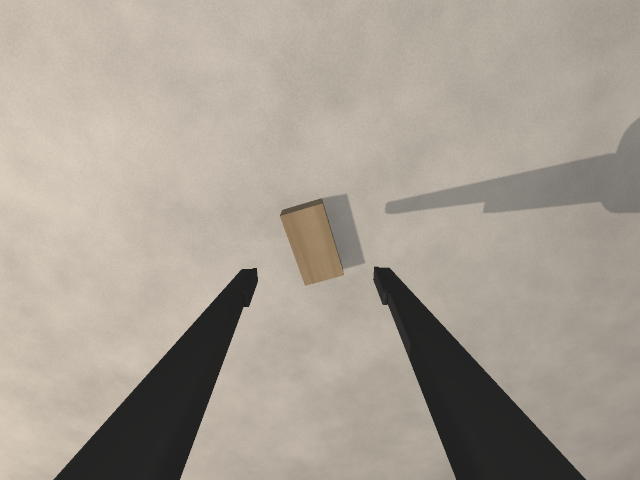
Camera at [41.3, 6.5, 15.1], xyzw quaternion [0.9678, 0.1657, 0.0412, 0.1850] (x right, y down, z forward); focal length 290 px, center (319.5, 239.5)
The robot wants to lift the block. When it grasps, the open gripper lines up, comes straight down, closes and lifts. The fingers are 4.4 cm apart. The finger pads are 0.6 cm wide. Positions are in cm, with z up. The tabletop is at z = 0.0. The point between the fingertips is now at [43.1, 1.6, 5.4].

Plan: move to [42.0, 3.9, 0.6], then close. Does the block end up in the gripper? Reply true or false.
false

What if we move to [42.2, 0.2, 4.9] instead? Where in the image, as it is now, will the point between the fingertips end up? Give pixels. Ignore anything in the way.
[285, 289]

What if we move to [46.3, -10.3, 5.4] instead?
[300, 476]
